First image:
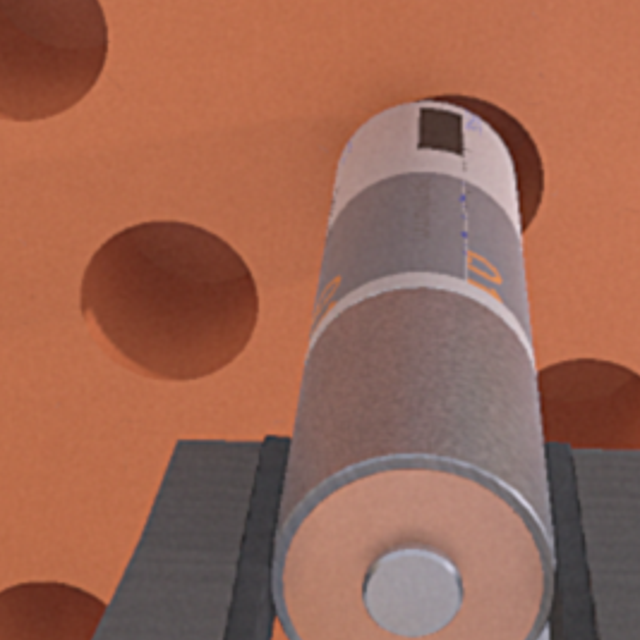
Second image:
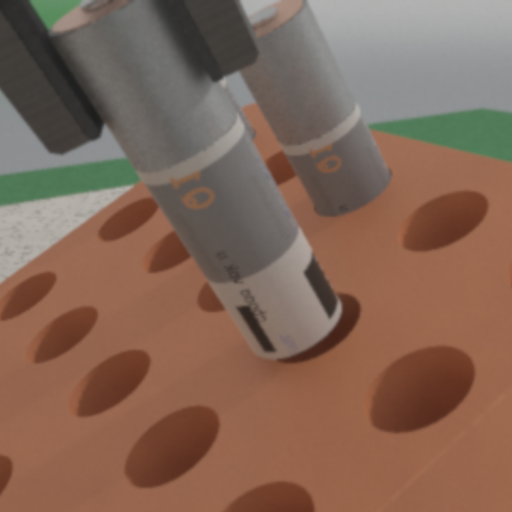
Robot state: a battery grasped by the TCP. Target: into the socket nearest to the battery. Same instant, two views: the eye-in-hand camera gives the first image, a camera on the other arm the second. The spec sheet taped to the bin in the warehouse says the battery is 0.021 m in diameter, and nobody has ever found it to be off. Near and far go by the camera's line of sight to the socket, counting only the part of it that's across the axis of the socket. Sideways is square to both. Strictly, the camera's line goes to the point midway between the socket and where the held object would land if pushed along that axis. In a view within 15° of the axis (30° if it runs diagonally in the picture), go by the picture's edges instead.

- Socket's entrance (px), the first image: [452, 180]
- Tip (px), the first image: [425, 184]
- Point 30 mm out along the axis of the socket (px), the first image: [446, 309]
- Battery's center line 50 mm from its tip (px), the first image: [417, 427]
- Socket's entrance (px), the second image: [314, 327]
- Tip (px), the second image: [296, 326]
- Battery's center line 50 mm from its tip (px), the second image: [169, 113]
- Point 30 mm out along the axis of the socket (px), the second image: [242, 211]
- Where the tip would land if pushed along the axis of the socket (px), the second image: [300, 332]
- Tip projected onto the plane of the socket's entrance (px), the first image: [425, 177]
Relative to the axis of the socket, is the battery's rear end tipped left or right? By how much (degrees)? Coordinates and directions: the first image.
Right, 1°
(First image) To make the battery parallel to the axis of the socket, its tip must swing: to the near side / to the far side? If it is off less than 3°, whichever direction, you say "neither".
neither
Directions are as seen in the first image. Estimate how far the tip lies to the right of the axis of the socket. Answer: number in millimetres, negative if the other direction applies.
-3.1
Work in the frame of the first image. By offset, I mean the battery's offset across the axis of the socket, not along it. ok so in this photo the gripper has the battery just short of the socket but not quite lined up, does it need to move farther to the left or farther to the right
farther to the right
